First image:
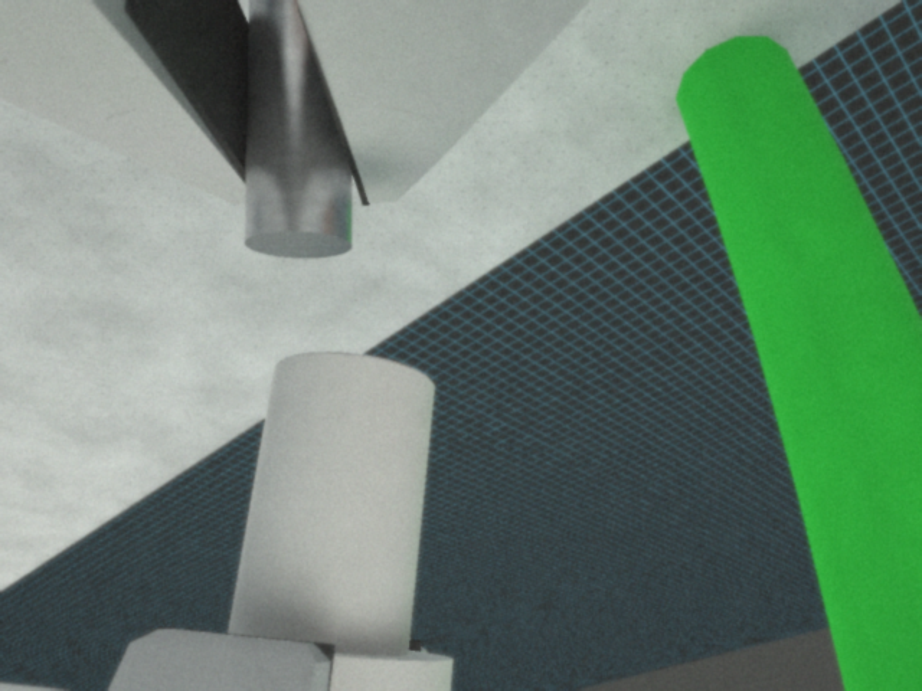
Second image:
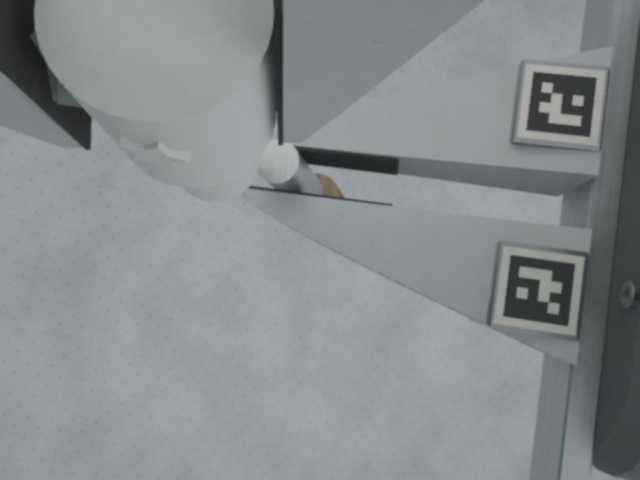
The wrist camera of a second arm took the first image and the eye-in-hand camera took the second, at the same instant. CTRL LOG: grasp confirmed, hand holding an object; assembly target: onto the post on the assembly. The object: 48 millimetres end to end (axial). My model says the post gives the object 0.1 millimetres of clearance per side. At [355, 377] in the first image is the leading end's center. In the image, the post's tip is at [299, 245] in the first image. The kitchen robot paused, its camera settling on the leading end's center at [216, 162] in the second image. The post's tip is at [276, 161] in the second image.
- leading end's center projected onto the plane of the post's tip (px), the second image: [234, 175]
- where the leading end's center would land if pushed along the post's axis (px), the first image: [355, 267]
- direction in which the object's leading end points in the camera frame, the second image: [-0.07, 0.17, 0.98]
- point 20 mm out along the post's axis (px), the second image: [248, 132]
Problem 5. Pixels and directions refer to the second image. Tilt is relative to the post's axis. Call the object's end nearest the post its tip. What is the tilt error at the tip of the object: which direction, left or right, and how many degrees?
Left, 13°
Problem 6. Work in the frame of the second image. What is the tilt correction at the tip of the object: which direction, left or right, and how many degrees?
Right, 13°
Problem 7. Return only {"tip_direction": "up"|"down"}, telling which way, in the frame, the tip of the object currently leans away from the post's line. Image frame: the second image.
{"tip_direction": "down"}
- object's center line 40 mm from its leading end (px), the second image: [172, 51]
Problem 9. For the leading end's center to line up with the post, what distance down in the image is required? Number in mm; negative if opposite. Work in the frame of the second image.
-3
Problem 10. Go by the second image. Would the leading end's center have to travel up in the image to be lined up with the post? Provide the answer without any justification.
yes
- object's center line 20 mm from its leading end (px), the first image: [326, 593]
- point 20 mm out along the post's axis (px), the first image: [297, 477]
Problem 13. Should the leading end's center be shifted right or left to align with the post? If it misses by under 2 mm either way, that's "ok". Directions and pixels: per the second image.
right
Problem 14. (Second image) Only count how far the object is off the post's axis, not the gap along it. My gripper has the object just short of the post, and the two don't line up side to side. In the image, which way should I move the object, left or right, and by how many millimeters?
Right, 9 mm
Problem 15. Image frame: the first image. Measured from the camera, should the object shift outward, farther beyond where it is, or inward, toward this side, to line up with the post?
Inward
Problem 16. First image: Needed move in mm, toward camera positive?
8 mm
